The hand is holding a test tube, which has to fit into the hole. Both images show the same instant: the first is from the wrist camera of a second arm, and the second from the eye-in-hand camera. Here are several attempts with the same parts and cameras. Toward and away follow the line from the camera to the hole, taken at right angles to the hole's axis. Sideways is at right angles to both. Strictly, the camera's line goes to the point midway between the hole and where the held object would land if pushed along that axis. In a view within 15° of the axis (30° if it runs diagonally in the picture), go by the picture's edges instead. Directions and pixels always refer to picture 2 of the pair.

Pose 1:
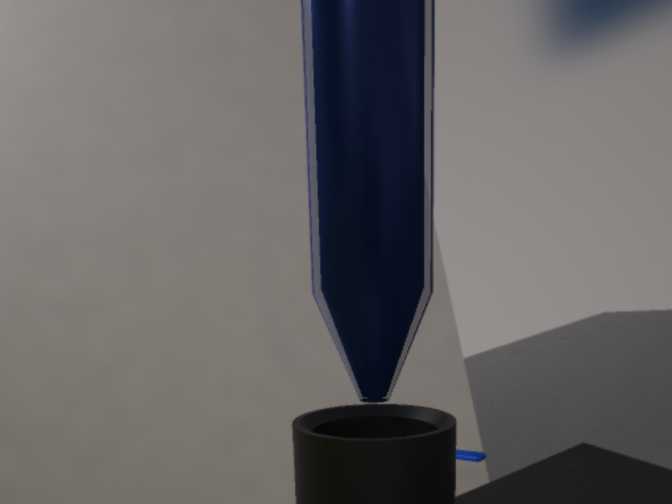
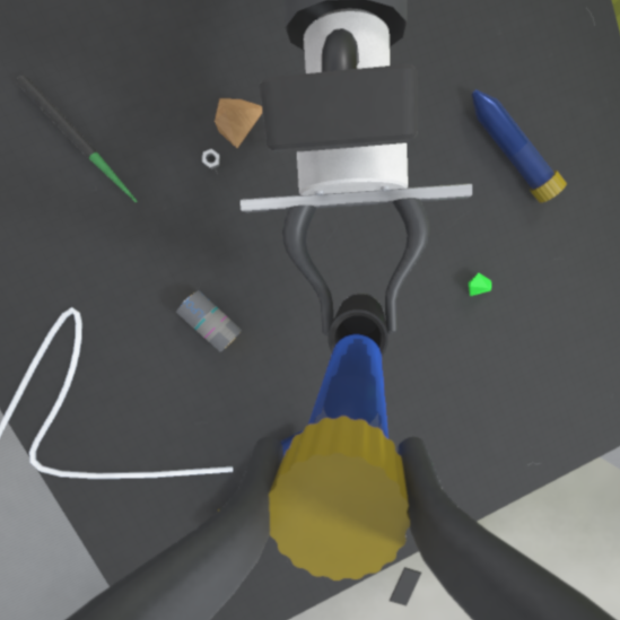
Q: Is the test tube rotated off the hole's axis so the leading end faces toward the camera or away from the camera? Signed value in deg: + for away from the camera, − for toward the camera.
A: 0

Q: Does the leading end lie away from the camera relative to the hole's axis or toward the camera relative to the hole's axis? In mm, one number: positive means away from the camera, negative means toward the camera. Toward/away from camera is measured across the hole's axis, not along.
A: 3.0

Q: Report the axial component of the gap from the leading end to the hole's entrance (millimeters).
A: 2.9

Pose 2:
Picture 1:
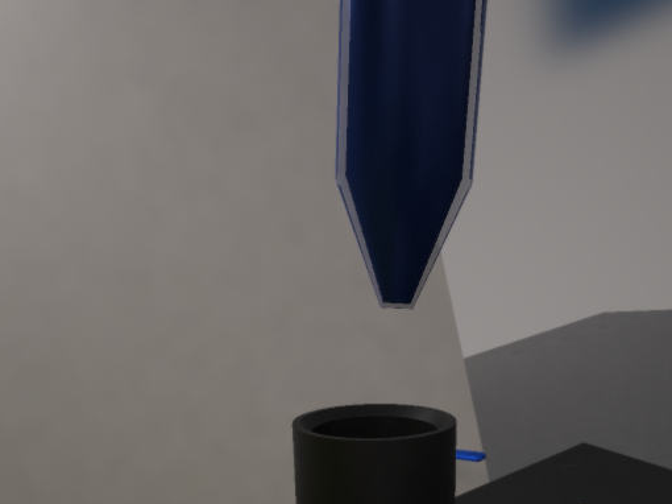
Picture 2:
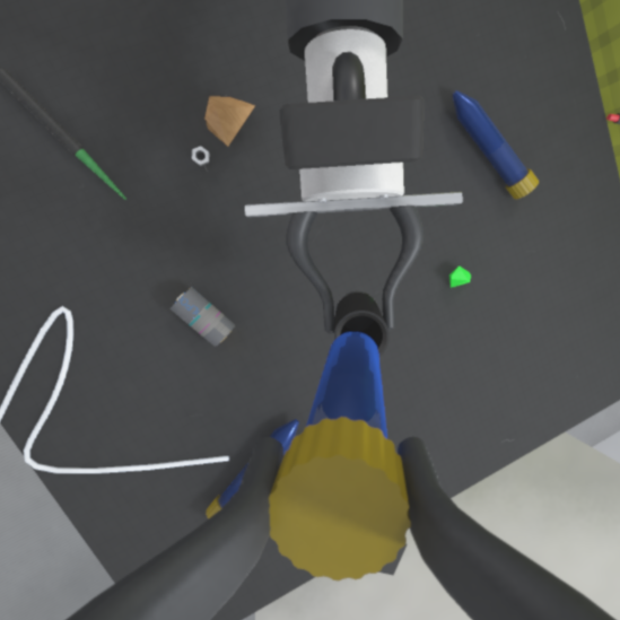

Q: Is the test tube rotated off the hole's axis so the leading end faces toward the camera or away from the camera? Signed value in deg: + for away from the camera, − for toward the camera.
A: 2

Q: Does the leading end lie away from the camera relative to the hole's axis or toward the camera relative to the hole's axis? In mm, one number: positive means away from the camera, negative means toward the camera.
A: -3.5

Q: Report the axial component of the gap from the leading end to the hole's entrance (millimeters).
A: 19.6

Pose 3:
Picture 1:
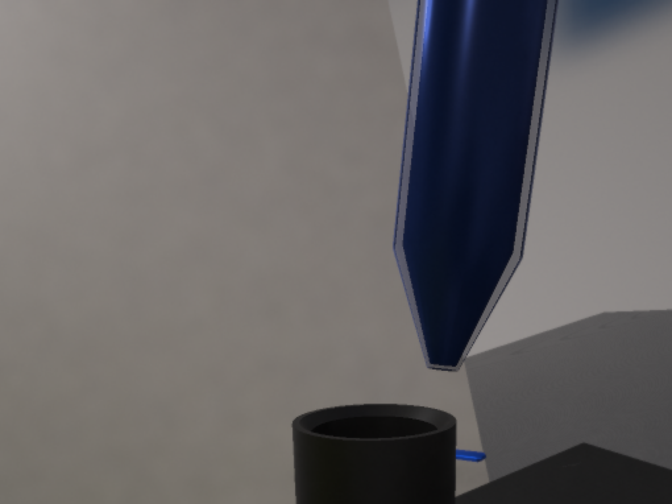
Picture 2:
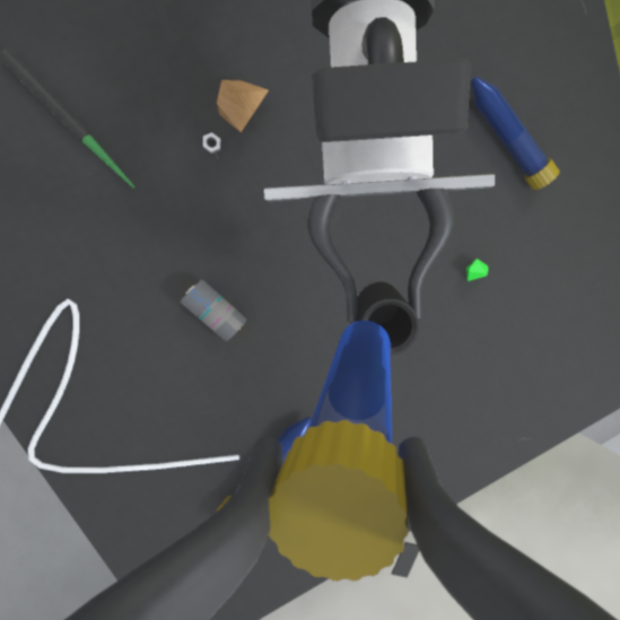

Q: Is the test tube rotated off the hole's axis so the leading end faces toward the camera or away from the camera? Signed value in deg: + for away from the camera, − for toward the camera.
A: 0

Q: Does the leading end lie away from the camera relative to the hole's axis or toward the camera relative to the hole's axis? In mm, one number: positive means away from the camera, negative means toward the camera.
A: -5.1

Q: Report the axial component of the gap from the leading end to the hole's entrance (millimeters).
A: 9.1

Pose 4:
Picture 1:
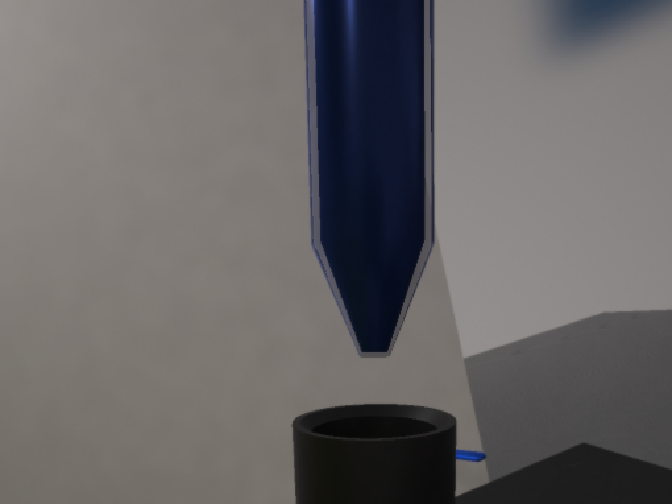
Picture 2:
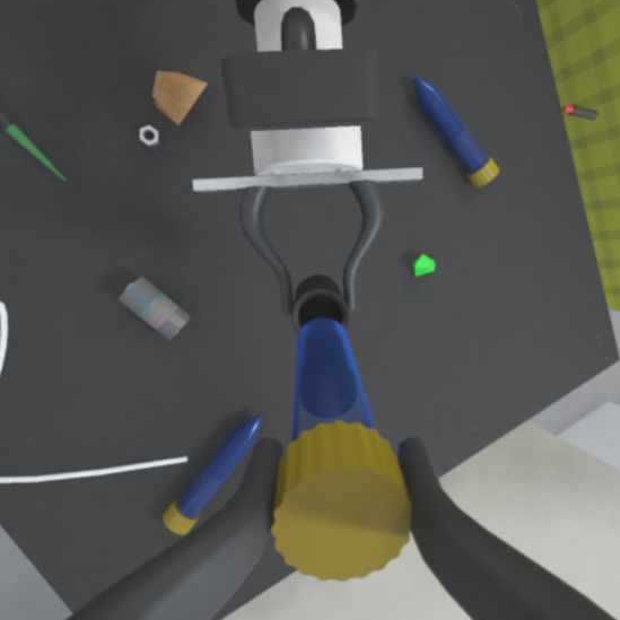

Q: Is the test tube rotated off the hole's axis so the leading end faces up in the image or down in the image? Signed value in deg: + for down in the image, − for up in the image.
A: -3

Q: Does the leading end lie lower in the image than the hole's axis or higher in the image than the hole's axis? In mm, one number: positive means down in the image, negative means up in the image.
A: 2.0

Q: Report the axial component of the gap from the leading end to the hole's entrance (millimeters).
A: 11.2

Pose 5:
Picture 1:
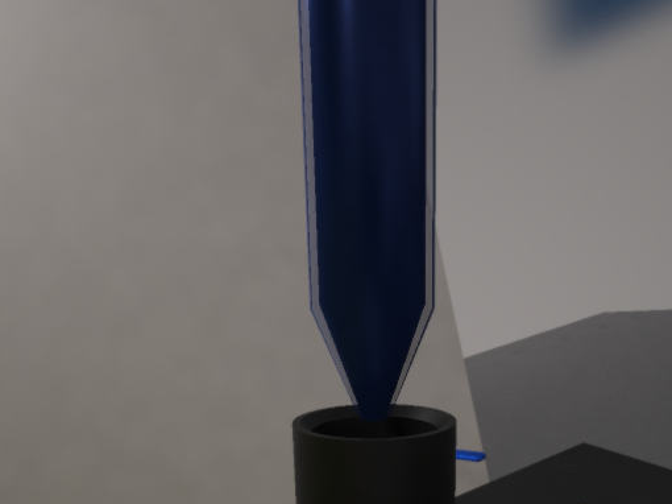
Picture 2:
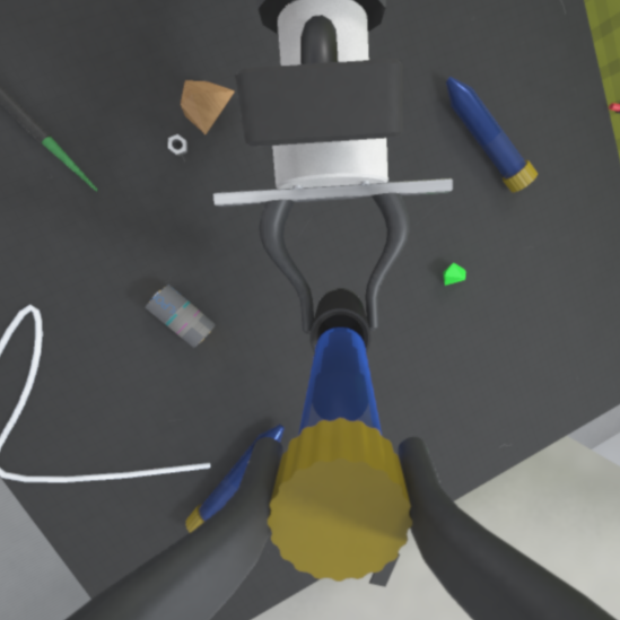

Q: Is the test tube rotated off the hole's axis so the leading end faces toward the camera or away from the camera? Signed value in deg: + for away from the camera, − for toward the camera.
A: 0

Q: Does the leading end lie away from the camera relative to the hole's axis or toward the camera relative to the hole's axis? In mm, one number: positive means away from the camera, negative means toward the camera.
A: 0.0

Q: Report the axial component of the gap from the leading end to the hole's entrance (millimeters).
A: 0.2

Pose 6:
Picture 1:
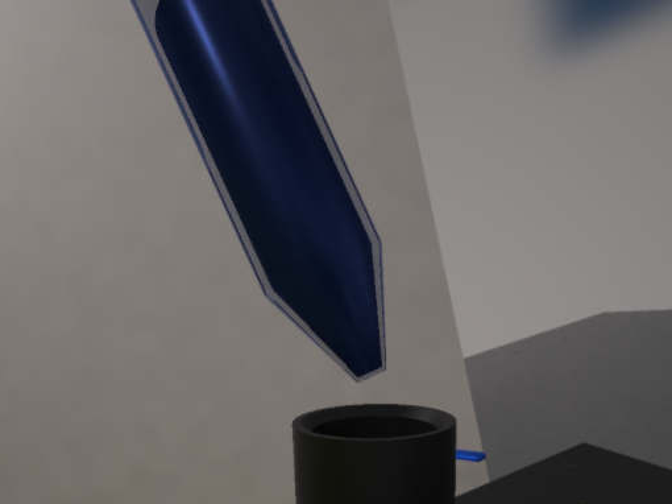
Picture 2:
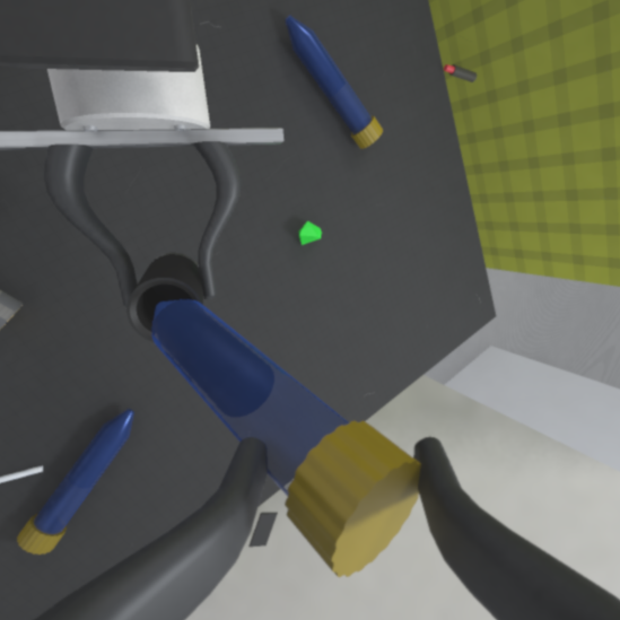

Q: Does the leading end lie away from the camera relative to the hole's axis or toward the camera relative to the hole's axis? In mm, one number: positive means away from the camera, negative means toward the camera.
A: -4.0

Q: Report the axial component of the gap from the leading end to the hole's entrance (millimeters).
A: 8.4
